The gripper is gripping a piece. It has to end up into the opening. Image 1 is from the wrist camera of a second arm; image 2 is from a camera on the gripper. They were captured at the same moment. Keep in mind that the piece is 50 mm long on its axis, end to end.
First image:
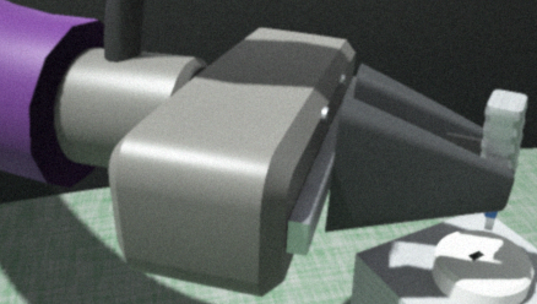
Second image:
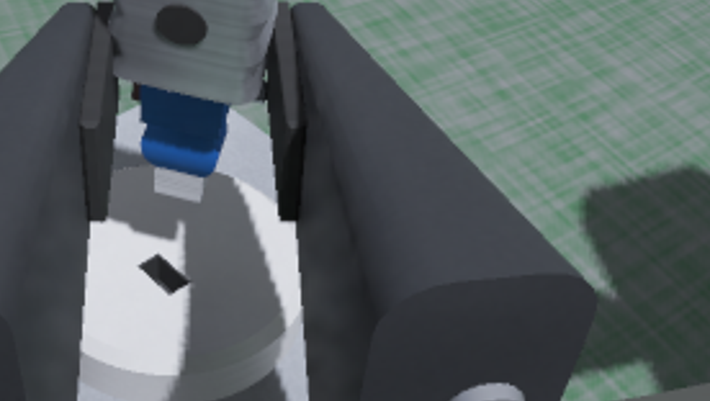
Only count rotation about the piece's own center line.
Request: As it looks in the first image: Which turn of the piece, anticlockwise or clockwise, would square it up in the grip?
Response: anticlockwise
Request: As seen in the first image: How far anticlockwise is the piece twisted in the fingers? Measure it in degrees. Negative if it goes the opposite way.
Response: -15
